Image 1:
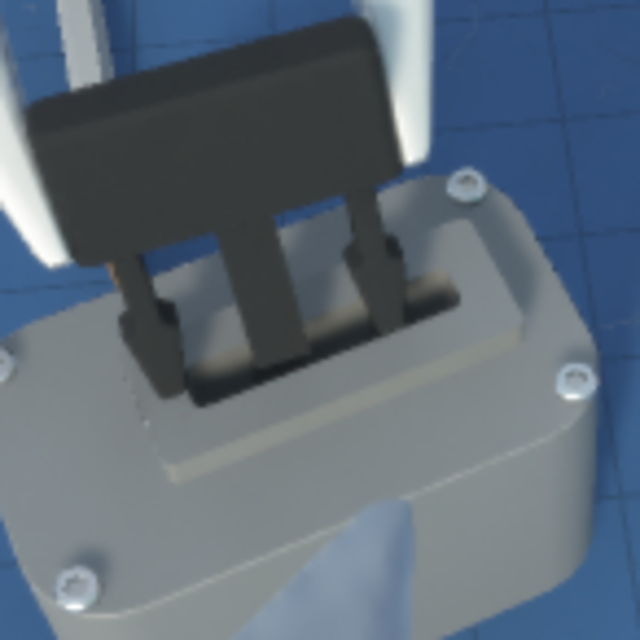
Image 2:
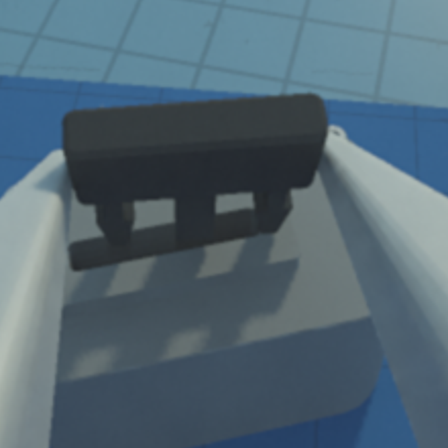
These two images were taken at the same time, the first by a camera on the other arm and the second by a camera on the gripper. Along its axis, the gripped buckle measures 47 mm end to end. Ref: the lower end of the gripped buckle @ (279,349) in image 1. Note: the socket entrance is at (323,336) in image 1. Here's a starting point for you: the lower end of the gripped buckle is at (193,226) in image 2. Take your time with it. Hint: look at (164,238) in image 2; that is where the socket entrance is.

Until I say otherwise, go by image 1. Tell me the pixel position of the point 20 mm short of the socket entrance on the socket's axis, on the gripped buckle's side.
(307,251)
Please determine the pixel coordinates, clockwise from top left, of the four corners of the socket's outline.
(178,370), (444,266), (464,304), (196,410)
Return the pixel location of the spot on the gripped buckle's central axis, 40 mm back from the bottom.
(213,118)
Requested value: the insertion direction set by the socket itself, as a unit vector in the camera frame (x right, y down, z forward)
[-0.03, 0.55, 0.83]
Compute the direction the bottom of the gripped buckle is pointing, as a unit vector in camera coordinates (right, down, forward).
[0.07, 0.69, 0.72]
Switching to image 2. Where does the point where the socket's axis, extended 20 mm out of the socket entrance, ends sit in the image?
(157,181)
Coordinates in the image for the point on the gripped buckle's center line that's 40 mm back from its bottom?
(195,141)
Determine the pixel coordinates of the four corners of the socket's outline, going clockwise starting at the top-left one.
(66,242), (253,206), (262,235), (70,273)
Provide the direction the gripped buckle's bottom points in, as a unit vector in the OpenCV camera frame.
[-0.01, 0.51, 0.86]
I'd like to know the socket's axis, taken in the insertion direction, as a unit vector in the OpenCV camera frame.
[0.03, 0.67, 0.74]
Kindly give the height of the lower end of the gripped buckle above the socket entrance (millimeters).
1.7 mm
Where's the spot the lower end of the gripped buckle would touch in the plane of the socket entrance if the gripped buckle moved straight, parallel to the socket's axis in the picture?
(194,231)
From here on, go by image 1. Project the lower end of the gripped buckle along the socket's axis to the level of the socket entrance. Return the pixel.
(281,356)
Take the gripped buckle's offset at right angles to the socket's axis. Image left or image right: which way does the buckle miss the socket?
Image left
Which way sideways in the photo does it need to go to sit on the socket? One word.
right
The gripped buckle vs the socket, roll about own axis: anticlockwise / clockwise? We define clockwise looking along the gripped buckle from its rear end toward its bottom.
Clockwise
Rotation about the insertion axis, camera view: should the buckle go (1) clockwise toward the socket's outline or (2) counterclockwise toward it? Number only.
2
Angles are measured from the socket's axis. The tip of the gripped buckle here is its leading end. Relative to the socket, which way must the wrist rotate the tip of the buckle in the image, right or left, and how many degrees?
Left, 2.7 degrees
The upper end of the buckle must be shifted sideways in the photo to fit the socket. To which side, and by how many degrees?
Right, 2.7°
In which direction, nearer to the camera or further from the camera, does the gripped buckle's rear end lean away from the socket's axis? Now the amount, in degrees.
Further, 11.7 degrees
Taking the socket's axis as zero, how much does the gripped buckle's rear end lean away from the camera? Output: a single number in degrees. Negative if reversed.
11.7
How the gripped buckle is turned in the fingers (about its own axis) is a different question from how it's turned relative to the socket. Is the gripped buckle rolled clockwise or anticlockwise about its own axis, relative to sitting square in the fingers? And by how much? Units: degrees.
0.0 degrees
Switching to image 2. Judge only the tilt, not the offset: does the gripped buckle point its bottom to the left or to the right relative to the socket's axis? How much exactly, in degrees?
Left, 1.4 degrees
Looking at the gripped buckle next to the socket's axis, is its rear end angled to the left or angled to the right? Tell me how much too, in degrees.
Right, 1.4 degrees
